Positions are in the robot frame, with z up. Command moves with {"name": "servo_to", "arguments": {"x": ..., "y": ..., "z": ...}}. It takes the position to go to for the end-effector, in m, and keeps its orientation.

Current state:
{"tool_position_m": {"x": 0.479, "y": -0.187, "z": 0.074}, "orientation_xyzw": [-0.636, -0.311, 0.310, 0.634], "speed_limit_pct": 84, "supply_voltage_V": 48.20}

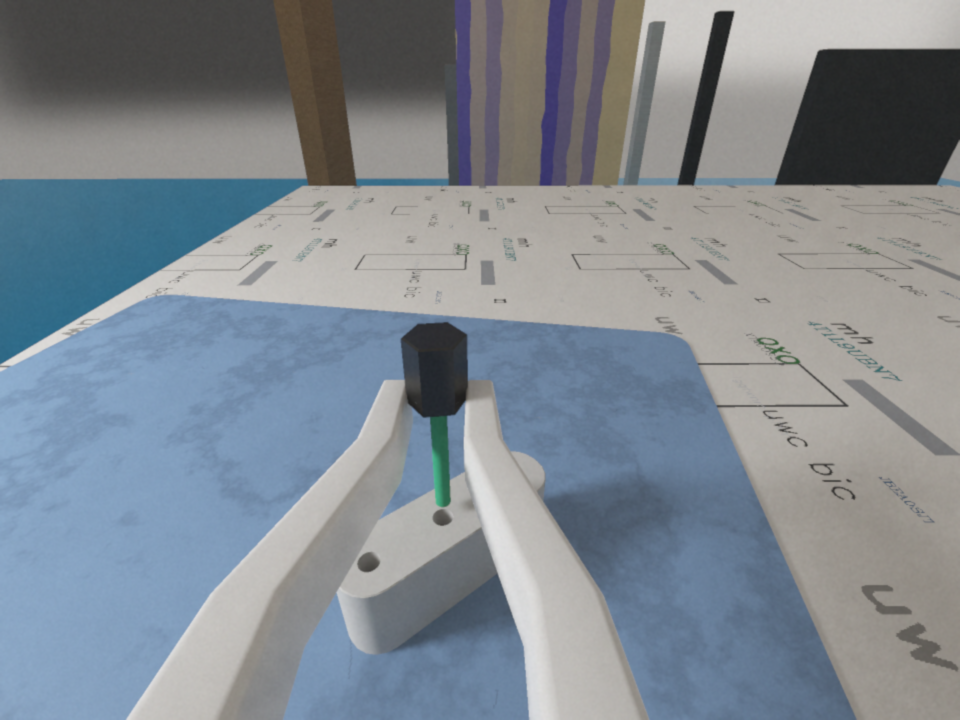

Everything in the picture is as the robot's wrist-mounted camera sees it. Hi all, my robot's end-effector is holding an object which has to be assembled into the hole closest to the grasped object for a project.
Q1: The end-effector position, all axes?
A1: {"x": 0.479, "y": -0.187, "z": 0.074}

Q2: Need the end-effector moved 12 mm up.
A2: {"name": "servo_to", "arguments": {"x": 0.479, "y": -0.187, "z": 0.086}}

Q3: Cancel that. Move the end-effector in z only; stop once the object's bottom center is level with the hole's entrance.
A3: {"name": "servo_to", "arguments": {"x": 0.479, "y": -0.187, "z": 0.070}}
